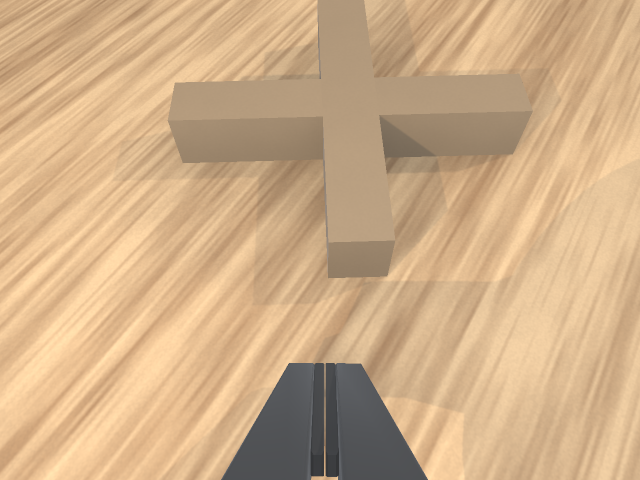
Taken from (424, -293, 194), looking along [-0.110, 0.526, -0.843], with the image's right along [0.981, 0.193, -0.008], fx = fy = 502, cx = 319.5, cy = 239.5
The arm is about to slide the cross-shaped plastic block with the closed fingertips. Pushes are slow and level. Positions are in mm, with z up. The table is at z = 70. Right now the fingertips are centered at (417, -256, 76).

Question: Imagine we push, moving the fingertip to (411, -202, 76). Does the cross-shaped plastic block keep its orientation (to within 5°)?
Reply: Yes.

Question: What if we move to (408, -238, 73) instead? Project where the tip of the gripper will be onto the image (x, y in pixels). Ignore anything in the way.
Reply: (301, 304)
